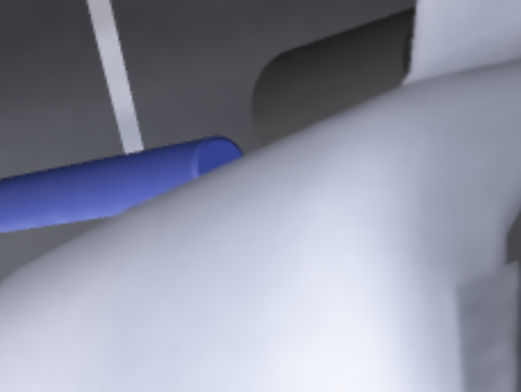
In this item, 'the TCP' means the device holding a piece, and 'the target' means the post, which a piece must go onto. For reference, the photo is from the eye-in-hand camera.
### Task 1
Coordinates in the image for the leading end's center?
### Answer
[307, 114]
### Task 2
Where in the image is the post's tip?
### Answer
[221, 167]
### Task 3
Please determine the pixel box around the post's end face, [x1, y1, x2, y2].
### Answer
[197, 139, 244, 194]
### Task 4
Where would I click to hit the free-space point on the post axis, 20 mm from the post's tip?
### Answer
[343, 145]
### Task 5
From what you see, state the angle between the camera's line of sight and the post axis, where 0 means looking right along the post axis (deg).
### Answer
33°
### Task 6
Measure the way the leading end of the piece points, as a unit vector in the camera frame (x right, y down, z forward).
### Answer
[-0.69, 0.23, 0.68]
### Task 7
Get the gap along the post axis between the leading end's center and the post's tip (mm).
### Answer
24.7 mm
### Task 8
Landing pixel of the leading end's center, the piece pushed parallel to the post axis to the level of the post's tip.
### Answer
[154, 144]
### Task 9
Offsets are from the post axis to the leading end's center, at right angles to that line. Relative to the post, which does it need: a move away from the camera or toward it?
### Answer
away
